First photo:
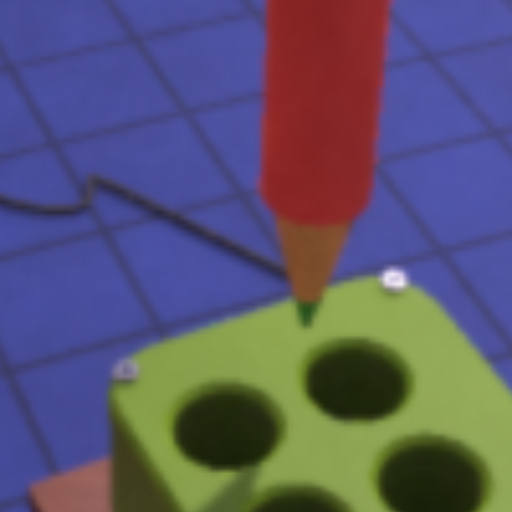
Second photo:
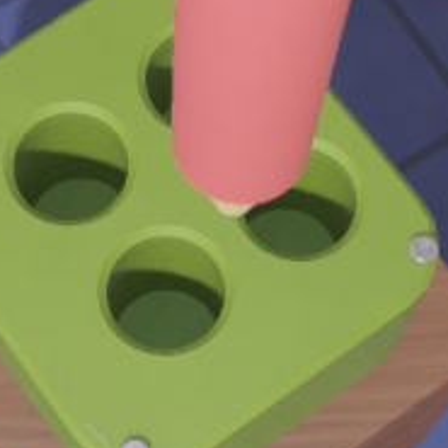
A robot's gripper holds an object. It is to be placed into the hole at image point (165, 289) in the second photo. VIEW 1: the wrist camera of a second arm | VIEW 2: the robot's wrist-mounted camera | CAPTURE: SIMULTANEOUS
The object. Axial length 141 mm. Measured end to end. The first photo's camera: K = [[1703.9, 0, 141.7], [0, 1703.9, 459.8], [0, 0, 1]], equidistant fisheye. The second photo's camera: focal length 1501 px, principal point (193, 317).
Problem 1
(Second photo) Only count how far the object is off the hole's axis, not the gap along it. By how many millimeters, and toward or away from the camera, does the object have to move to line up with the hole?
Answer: 6.0 mm toward the camera.
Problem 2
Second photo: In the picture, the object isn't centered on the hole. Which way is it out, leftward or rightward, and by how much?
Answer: Rightward, 8.9 mm
